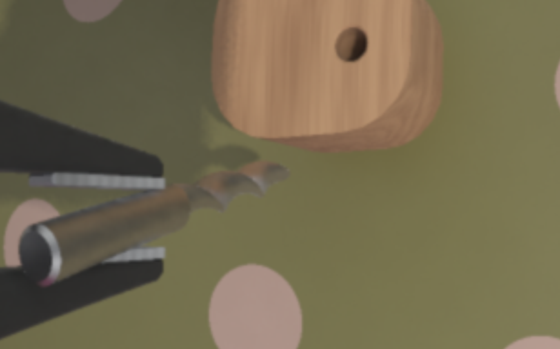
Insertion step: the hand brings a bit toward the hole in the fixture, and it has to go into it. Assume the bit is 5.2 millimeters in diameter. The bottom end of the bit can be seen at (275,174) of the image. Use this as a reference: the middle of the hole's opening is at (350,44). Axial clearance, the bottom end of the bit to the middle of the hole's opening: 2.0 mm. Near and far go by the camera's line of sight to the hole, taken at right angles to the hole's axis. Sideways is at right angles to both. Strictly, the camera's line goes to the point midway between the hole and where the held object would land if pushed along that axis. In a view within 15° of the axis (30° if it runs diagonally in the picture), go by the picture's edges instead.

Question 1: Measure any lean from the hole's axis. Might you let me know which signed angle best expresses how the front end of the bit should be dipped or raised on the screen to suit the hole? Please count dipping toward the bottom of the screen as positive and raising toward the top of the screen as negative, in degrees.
+9°
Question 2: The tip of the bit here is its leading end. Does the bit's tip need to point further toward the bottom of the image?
Yes
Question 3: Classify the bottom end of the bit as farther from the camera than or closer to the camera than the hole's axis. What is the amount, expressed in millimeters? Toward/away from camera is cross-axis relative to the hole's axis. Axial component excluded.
2.9 mm farther
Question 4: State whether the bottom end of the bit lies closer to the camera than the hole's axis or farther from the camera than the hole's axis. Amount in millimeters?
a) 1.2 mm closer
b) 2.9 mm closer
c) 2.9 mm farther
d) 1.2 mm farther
c
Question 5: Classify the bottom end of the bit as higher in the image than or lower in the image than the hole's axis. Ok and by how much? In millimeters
22.2 mm lower
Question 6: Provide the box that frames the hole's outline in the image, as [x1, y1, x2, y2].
[334, 26, 367, 61]
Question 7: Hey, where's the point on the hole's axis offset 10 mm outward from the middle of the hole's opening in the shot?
(331,28)
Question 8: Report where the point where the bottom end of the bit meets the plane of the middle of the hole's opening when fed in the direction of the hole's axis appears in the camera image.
(280,175)
